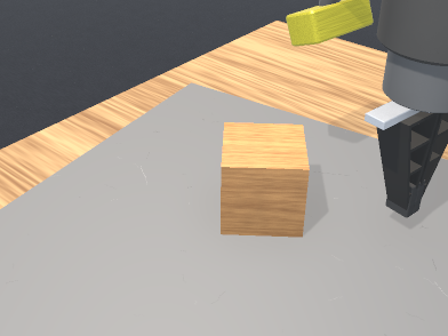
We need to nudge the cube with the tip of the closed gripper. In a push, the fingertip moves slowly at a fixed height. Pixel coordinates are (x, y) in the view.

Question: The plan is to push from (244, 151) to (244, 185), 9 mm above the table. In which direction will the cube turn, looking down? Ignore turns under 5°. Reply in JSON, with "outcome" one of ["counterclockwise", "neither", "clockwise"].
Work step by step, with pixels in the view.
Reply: In the view, it goes mostly down.
The center of mass is at (262, 178). Projected to the push's height, it's at (261, 200).
The push's line passes left of the center of mass.
Pushing down, left of the center of mass, turns it counterclockwise.
Answer: {"outcome": "counterclockwise"}
